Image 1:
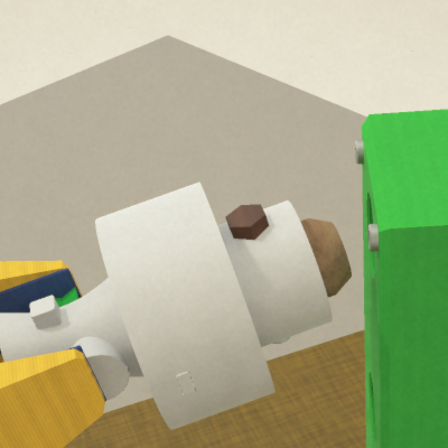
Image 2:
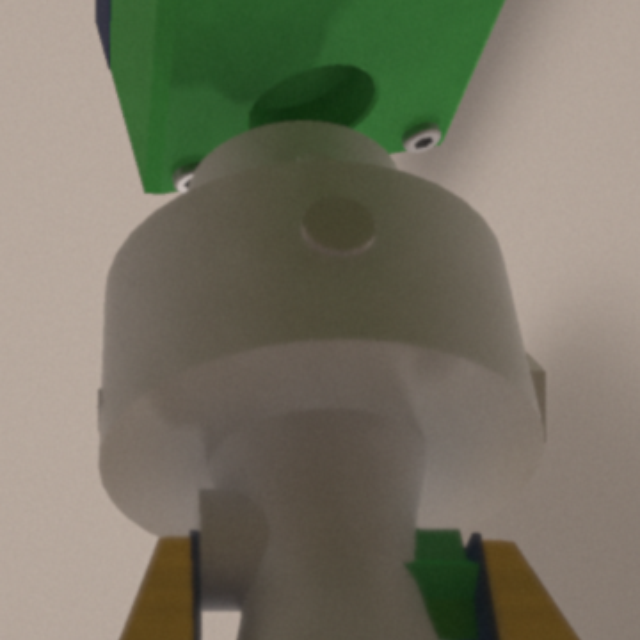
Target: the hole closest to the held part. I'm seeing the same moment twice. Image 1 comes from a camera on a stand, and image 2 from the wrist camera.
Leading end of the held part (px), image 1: (340, 249)
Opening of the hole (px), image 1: (370, 235)
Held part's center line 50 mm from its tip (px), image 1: (96, 338)
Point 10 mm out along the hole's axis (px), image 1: (319, 238)
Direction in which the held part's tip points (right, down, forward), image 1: [0.94, -0.34, 0.03]
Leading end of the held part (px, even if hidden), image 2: (289, 158)
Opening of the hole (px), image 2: (312, 110)
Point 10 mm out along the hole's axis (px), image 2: (337, 177)
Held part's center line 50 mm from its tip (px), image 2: (325, 542)
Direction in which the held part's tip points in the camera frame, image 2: [0.00, -0.78, 0.62]
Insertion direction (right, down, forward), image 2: [-0.24, -0.86, 0.45]
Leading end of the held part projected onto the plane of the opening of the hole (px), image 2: (275, 117)
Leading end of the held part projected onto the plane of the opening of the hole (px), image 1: (372, 247)

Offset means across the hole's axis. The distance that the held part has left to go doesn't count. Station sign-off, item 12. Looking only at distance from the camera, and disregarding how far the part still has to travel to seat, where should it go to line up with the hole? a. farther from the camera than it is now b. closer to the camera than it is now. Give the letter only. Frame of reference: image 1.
a

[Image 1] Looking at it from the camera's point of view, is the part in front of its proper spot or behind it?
front

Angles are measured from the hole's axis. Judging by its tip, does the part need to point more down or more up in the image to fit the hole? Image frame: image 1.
down

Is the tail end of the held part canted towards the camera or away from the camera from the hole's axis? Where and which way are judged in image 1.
Towards
